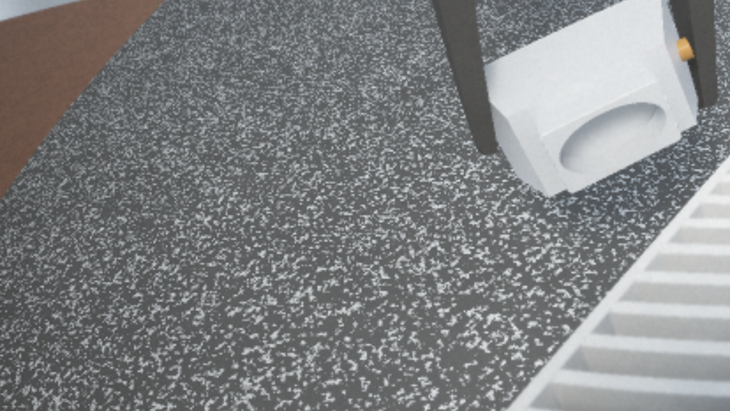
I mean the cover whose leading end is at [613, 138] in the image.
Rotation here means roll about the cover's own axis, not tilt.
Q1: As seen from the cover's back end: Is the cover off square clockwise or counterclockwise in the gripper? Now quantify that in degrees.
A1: Clockwise, 20 degrees
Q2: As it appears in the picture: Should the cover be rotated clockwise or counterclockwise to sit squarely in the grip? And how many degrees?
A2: Clockwise, 20 degrees
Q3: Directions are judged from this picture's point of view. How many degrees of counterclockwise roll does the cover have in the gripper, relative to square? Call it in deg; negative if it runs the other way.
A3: 20
